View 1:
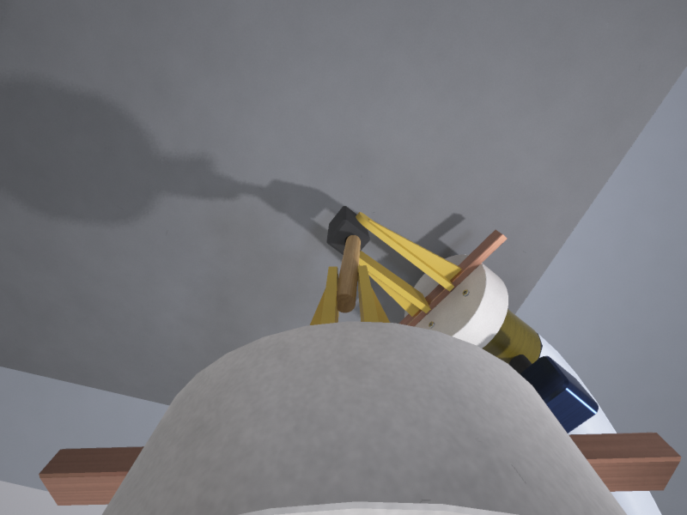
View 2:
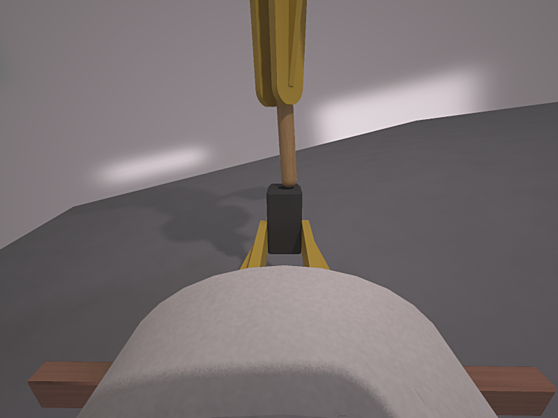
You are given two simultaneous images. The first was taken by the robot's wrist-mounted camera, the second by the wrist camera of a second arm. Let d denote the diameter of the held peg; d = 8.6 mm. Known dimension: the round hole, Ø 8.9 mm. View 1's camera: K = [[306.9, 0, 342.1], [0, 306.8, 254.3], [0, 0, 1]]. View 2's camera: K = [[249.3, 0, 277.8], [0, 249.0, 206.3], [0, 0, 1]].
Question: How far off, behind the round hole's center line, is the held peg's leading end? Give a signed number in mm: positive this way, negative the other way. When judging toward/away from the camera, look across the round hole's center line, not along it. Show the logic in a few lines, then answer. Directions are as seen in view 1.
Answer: View 1: leading end at x=353, y=239, round hole at x=351, y=242
View 2: leading end at x=289, y=187, round hole at x=285, y=187
Let g be the gap along the axis, d the offset away from view 1's camera, and s the offset to the right in view 1
s ≈ 1.4 mm
In view 1 it looks -1.4 mm out along the axis: 0.35 g + 0.94 d - 0.01 s = -1.4
In view 2 it looks 0.2 mm out along the axis: 0.97 g - 0.16 d - 0.16 s = 0.2
Solving: g = 0.2 mm, d = -1.5 mm
Final answer: -1.5

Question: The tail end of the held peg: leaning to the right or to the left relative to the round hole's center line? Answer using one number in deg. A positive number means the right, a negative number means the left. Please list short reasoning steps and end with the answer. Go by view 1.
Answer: Leading end at x=353, y=239
50 mm back along its center line: x=348, y=277
If it were straight, that would be at x=357, y=277
The difference has a component of 9.3 px to the left
At about 2.23 px/mm, that's 9.3 / 2.23 = 4.2 mm
Its tail end leans asin(4.2 / 50) = 5° that way, so its leading end points to the right
Final answer: -5
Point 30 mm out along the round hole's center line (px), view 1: x=353, y=262
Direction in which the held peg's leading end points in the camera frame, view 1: [0.08, -0.39, 0.92]
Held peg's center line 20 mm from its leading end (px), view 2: x=287, y=149
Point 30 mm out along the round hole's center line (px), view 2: x=285, y=130
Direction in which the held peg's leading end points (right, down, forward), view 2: [0.07, 0.97, 0.24]
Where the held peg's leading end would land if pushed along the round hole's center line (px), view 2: x=289, y=187
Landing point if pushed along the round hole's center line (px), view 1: x=353, y=239

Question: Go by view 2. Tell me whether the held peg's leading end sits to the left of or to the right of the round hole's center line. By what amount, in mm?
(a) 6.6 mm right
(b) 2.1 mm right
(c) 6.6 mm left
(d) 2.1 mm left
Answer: b

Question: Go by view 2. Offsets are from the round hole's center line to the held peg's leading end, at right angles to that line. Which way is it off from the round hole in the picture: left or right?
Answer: Right
